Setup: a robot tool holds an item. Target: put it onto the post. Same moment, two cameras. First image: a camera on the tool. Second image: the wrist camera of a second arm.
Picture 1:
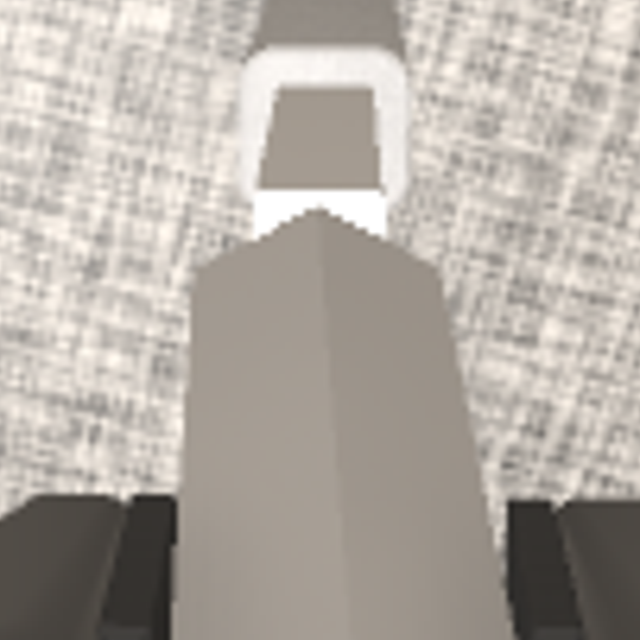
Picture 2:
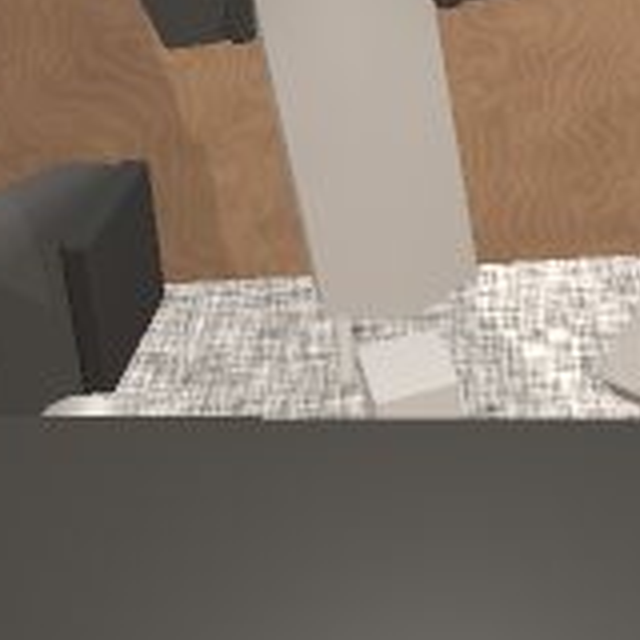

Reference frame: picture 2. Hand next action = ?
Tilt the item's tail end 5° right and 10° to the near side, pivoting on its leading end. Shift the item 0.5 mm right and 2.4 mm to the near side. Then slide it straight on.
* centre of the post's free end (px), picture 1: (317, 254)
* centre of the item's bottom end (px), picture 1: (316, 329)
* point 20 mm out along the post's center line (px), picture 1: (312, 339)
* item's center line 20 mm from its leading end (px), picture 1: (326, 490)
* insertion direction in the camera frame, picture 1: [-0.01, -0.34, 0.94]
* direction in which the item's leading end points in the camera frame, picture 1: [-0.05, -0.50, 0.86]
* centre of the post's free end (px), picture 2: (407, 364)
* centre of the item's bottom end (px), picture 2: (393, 278)
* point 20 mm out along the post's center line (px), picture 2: (392, 216)
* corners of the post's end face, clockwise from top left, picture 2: (356, 347), (436, 327), (460, 381), (375, 404)
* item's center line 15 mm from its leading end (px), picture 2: (369, 152)
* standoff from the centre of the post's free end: 10.2 mm
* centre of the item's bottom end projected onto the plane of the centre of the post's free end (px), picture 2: (401, 350)
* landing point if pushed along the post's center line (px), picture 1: (318, 287)
